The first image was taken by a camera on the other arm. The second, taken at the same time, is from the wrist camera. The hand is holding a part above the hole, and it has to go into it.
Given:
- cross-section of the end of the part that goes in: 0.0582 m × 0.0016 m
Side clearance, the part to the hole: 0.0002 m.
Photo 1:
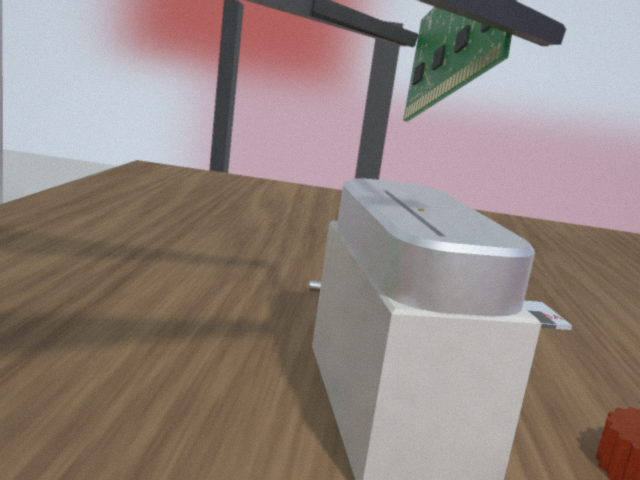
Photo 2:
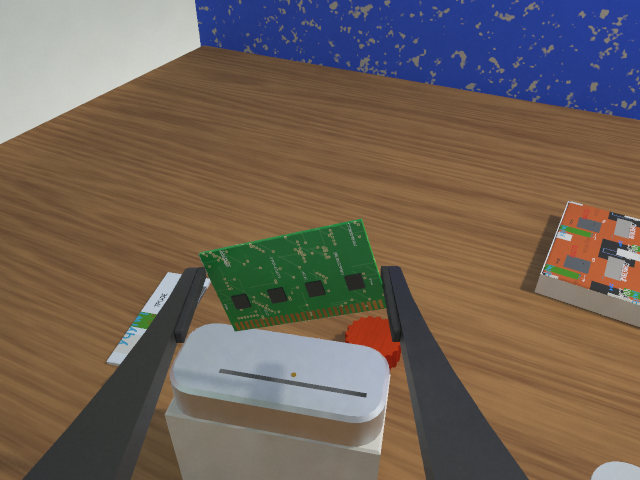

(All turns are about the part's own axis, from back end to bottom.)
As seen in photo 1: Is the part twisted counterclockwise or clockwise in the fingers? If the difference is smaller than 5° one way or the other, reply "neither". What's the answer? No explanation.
counterclockwise
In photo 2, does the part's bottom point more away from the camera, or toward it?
away
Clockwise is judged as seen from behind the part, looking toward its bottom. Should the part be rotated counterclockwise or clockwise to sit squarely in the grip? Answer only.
counterclockwise
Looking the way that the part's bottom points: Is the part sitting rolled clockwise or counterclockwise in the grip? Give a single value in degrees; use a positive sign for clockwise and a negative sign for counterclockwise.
11
